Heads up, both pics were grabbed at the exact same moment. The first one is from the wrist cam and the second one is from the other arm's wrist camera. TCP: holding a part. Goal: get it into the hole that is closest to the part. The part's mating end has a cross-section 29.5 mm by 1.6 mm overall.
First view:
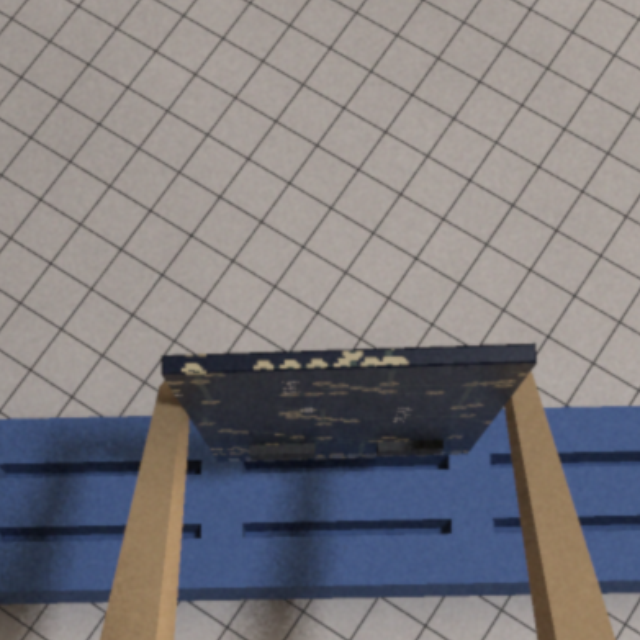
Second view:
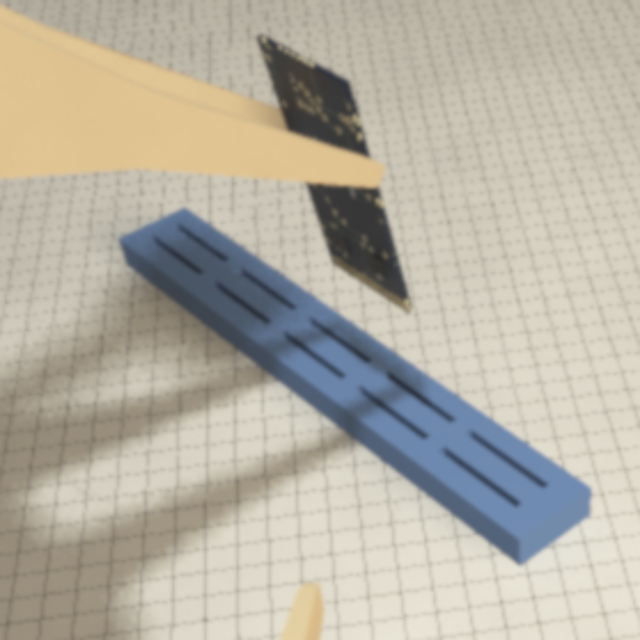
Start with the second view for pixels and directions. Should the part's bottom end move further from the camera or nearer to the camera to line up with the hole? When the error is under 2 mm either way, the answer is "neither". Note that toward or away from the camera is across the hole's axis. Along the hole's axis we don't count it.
neither
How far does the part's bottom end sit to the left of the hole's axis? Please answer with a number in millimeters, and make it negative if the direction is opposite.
0
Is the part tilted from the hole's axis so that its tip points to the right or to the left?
Right
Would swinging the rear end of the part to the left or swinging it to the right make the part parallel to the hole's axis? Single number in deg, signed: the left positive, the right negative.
-6.9
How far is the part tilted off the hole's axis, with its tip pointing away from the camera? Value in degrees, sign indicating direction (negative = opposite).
6.0
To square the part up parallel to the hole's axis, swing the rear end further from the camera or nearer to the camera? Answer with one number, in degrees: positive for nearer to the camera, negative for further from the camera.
-6.0
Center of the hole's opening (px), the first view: (346,528)
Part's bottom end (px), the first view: (342,451)
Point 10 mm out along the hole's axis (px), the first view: (346,512)
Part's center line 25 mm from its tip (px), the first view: (344,423)
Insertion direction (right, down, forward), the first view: [0.03, 0.32, 0.95]
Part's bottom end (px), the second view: (372,287)
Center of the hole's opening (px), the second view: (391,411)
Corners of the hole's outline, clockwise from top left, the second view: (354,388), (360,385), (429,435), (423,439)
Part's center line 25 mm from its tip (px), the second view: (347,207)
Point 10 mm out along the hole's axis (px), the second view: (387,383)
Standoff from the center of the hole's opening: 41 mm
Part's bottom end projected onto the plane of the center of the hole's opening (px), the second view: (390,412)
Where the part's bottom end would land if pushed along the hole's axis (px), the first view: (346,529)
